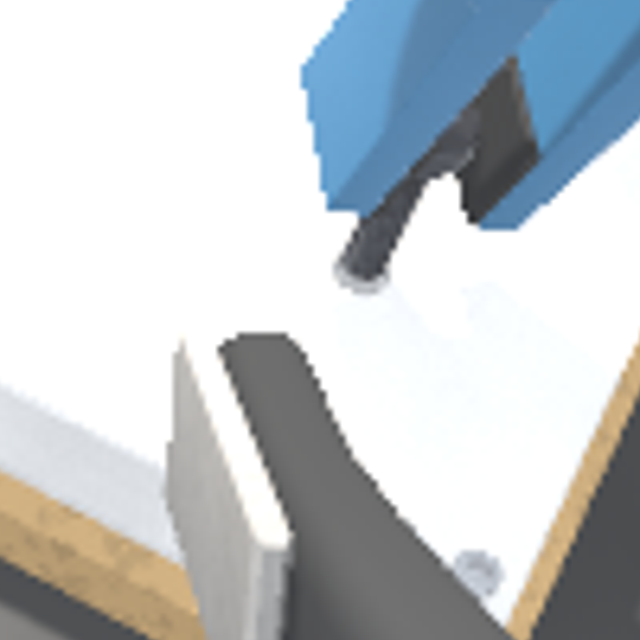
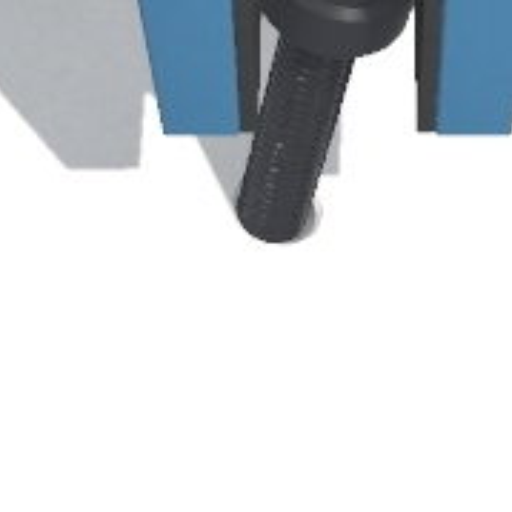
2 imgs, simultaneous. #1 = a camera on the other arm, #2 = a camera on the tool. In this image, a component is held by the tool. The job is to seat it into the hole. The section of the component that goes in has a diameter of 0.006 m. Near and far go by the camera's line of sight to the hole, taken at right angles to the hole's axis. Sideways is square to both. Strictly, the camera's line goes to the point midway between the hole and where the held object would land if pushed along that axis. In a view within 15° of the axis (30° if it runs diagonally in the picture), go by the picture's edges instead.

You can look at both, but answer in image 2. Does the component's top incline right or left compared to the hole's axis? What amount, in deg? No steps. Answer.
0 degrees
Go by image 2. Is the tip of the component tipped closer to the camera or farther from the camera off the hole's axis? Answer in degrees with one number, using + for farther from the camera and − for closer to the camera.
0
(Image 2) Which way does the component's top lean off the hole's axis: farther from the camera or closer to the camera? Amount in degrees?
0 degrees
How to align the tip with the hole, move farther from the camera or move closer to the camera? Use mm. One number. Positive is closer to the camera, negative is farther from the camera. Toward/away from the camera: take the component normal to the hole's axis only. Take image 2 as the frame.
-1.3
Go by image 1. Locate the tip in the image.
(363, 262)
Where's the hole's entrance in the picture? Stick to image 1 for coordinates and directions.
(359, 270)
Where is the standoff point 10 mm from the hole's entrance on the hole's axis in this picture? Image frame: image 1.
(381, 224)
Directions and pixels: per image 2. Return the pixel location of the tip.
(270, 215)
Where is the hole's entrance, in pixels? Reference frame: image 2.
(278, 205)
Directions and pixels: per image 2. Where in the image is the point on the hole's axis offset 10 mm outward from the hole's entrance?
(300, 125)
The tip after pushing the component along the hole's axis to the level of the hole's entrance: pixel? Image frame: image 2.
(270, 216)
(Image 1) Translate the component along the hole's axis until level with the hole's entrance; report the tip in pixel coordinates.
(362, 263)
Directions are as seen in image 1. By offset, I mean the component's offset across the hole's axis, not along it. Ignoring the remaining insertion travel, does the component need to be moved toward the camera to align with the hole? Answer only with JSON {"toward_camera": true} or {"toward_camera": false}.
{"toward_camera": true}
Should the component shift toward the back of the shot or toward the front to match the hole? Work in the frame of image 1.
Toward the front
